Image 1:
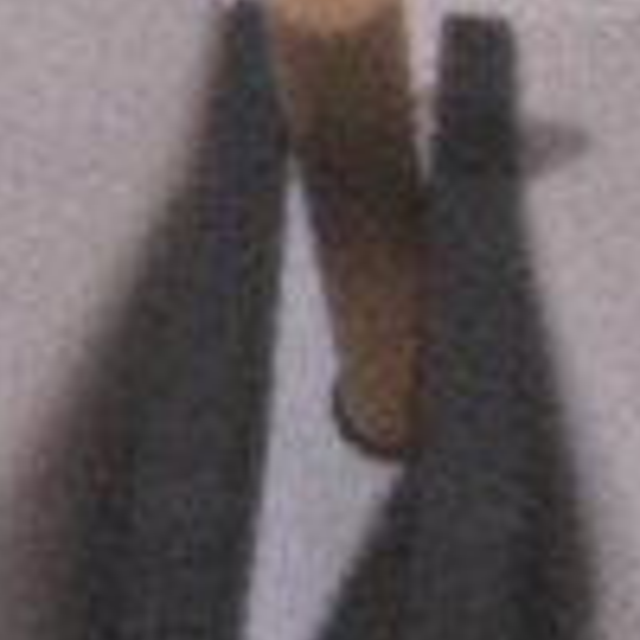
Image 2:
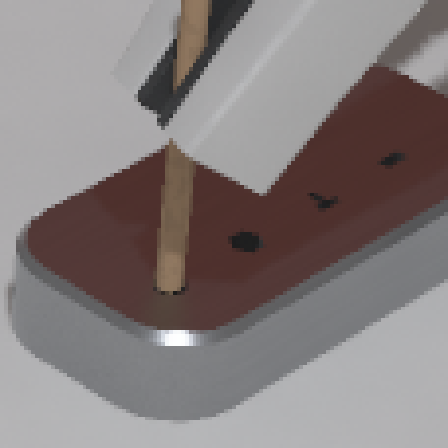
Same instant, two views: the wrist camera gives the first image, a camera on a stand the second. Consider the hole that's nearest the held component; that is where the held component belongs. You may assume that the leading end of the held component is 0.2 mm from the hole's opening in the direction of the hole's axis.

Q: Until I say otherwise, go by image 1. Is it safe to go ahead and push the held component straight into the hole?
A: Yes. It's lined up and straight, so push it straight in.
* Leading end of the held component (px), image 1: [395, 394]
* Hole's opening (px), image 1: [394, 399]
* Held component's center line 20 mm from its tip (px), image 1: [374, 263]
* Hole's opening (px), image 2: [169, 284]
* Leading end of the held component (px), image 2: [168, 283]
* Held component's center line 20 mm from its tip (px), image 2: [179, 168]
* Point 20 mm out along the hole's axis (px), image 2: [181, 169]
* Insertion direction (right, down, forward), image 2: [-0.06, 0.74, 0.67]
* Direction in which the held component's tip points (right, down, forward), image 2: [-0.06, 0.74, 0.67]
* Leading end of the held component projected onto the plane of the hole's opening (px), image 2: [168, 284]
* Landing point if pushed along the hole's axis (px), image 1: [395, 395]

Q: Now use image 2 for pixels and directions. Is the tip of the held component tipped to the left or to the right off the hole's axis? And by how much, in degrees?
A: 0 degrees

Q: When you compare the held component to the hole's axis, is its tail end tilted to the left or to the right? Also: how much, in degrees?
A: 0 degrees
